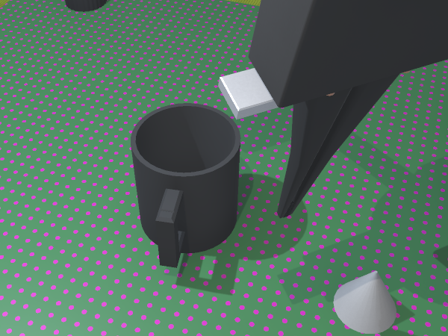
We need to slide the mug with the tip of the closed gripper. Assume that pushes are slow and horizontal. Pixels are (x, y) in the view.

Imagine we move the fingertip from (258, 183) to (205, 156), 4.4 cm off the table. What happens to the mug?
It slides, and turns counterclockwise by about 30° (seen from above).
